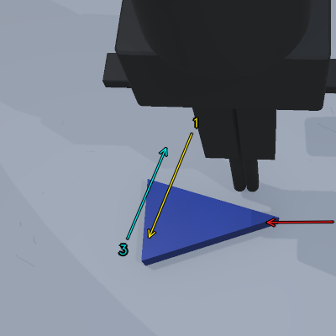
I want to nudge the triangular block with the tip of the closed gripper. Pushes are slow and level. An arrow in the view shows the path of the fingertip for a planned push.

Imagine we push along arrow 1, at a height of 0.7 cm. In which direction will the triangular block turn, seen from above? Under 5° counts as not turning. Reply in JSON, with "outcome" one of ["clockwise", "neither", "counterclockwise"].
{"outcome": "counterclockwise"}

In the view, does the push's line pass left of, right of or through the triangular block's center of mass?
Left of it

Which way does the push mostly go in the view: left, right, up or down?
down

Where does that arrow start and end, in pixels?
From (191, 133) to (149, 237)
